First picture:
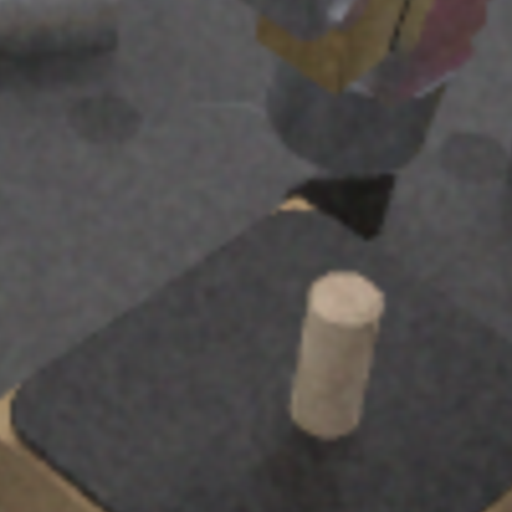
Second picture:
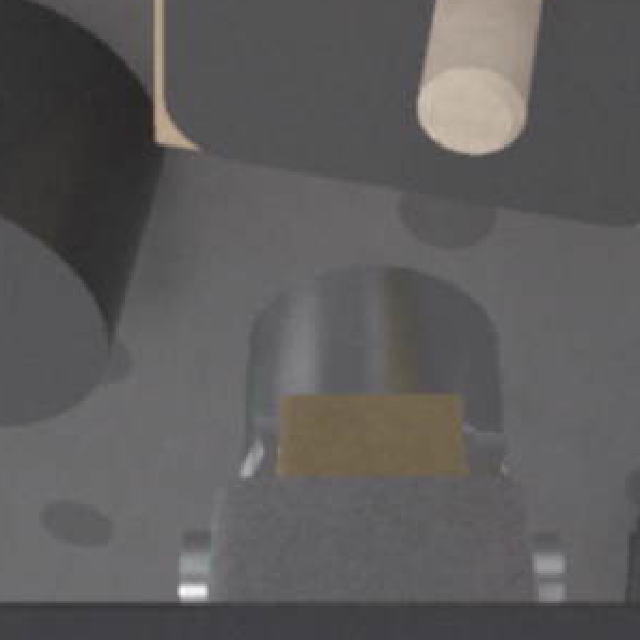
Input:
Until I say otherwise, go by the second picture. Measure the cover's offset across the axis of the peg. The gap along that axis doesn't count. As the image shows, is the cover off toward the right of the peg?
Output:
No
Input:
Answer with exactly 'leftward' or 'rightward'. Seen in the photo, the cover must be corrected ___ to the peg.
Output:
rightward
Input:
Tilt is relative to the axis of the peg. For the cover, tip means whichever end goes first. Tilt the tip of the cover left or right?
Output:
Right
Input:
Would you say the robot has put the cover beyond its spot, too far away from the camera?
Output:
Yes
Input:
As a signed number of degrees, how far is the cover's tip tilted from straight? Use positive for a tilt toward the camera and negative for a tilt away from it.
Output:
-2°
